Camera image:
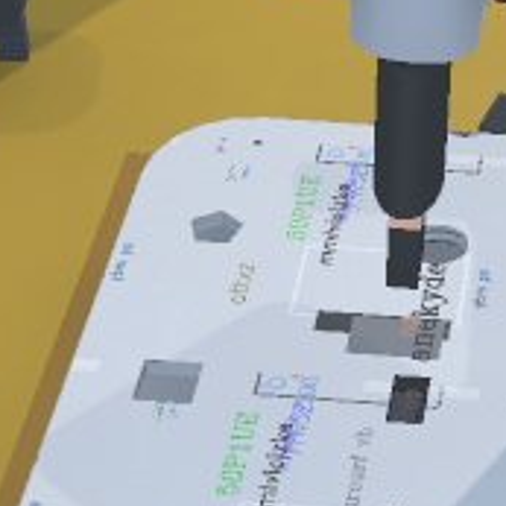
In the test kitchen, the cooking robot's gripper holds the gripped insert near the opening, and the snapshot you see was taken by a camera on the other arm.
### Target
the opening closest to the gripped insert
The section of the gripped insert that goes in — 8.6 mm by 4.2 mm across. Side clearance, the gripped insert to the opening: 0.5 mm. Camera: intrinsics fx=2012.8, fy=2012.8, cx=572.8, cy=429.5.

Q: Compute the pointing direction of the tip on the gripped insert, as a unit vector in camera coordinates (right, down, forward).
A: [-0.09, 0.77, 0.63]
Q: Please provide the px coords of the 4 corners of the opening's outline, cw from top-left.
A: [394, 374], [431, 377], [422, 424], [385, 421]
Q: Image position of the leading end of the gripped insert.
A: [404, 270]
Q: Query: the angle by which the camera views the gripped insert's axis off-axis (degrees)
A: 55°
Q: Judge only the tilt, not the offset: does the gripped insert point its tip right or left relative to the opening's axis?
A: left
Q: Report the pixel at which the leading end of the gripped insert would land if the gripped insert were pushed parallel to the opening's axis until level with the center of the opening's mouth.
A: [408, 399]
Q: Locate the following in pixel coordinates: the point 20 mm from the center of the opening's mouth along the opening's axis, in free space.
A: [405, 289]
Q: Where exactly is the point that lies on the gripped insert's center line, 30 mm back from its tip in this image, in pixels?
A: [414, 68]
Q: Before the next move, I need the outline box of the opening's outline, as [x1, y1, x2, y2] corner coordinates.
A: [385, 374, 431, 424]
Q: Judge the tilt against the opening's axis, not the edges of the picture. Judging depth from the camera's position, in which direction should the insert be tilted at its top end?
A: Toward the camera's position
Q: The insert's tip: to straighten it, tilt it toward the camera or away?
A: Away, by 5°.
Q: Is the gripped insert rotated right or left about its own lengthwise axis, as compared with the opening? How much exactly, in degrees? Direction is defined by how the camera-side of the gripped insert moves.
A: right, 2°
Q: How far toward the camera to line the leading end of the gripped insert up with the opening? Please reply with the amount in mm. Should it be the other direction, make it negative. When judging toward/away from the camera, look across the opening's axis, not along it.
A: 0
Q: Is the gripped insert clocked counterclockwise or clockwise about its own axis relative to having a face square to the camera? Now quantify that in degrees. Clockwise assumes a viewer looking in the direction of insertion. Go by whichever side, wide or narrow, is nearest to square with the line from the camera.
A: clockwise, 4°
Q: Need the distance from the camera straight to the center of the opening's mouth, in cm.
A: 28.1 cm
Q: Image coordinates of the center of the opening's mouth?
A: [408, 399]
